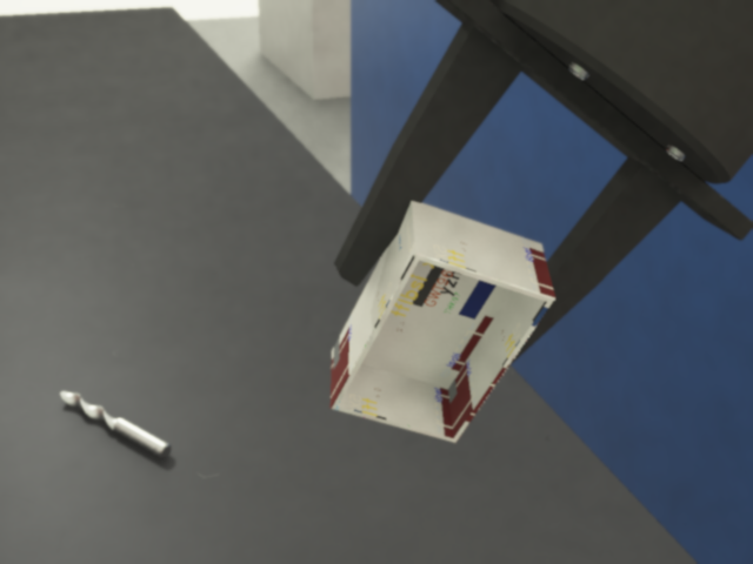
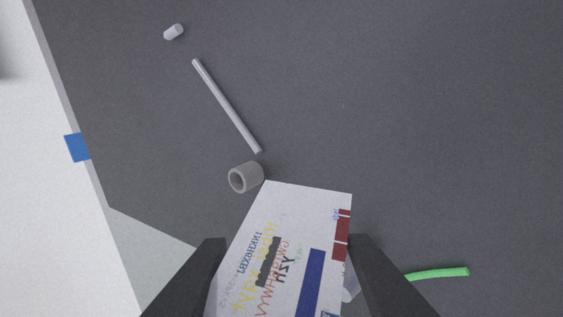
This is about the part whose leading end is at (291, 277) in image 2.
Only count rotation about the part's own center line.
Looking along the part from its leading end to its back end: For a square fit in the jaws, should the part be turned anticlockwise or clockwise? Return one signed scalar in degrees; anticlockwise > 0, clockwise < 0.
-17

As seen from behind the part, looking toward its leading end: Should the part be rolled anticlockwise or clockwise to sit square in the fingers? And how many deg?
Anticlockwise, 17°

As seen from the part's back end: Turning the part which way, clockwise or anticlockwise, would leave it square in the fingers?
Anticlockwise

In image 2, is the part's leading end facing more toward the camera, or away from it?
Away
